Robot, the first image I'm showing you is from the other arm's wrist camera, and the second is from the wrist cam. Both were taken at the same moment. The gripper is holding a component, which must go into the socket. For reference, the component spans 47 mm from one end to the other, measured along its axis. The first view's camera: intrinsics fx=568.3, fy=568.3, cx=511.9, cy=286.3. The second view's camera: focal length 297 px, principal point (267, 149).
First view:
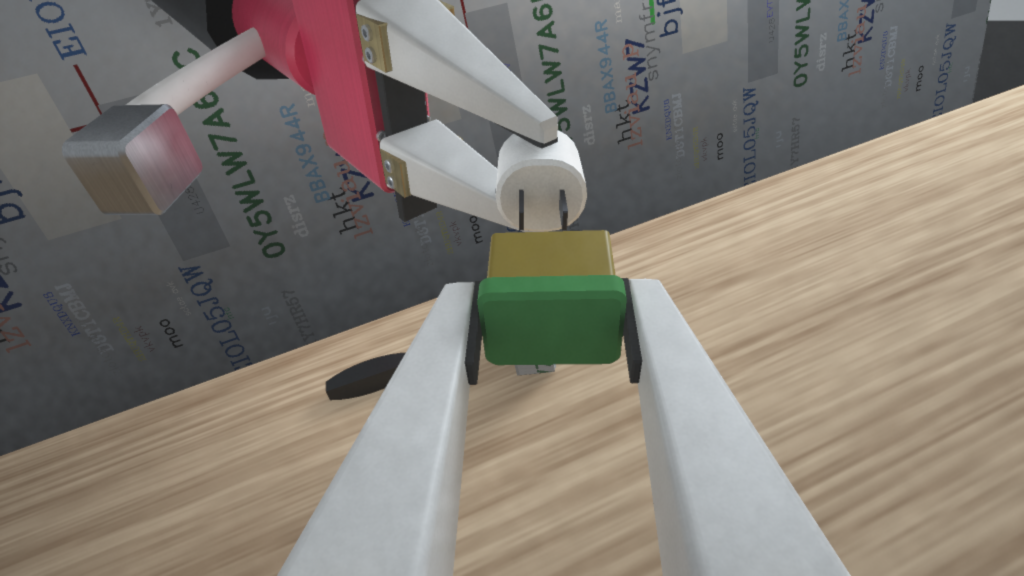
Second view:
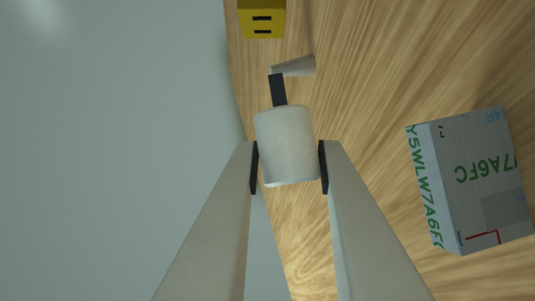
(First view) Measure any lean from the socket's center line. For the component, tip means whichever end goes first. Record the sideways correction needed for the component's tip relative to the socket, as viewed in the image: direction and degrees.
Left, 2°

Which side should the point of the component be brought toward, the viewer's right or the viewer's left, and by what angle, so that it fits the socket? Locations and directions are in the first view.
The viewer's left, 2°

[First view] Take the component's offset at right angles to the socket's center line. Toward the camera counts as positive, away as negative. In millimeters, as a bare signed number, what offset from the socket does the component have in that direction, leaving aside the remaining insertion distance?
-6.0

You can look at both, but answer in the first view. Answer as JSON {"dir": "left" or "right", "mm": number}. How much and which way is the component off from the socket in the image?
{"dir": "left", "mm": 1.8}

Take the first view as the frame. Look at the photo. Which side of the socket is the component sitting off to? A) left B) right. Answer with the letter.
A

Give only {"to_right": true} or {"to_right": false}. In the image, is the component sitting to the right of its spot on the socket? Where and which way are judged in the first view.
{"to_right": false}

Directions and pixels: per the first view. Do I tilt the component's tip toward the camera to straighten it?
No.
